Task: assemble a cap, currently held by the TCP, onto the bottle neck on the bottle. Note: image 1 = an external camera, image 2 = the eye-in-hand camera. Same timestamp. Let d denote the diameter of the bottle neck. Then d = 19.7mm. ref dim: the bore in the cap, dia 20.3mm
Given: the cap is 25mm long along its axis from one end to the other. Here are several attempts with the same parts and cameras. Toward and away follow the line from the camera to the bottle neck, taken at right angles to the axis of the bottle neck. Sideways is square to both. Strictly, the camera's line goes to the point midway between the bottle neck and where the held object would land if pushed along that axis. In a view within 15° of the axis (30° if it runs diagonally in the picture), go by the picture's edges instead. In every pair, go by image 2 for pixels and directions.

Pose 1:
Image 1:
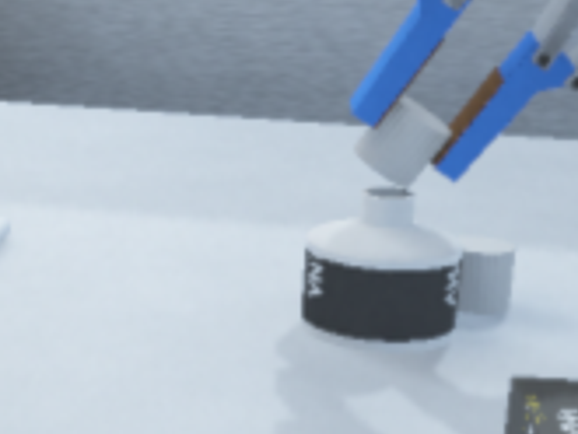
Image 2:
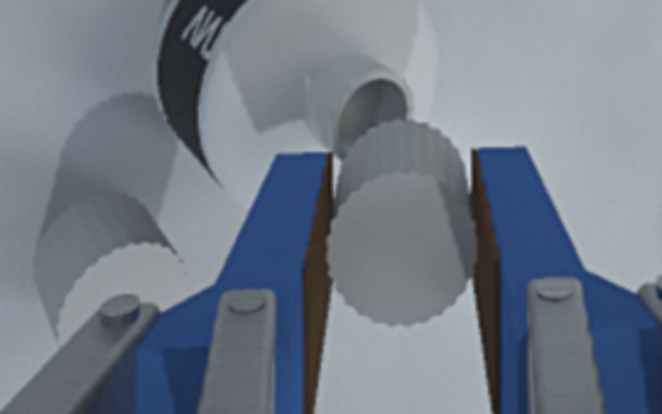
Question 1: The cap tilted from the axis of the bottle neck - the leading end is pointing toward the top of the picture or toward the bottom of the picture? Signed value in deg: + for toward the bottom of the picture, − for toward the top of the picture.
-18

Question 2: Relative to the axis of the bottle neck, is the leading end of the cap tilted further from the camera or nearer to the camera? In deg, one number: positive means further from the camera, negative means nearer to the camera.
27

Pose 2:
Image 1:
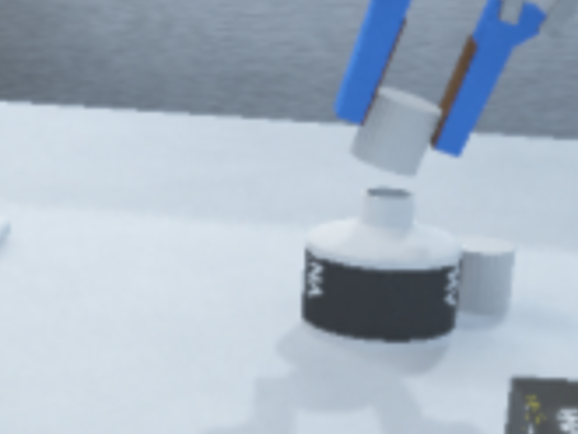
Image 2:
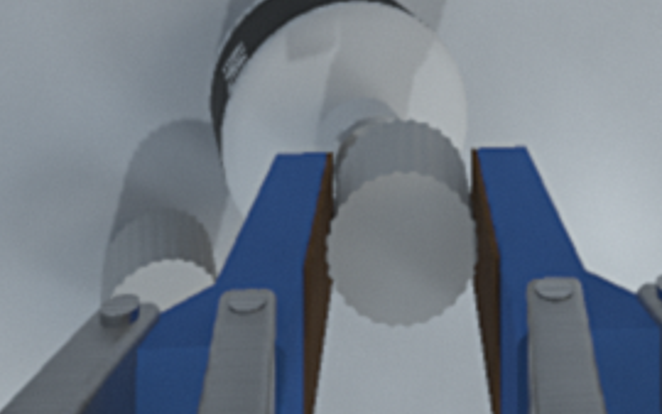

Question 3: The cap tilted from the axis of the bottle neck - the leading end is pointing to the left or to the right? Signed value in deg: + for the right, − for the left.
17
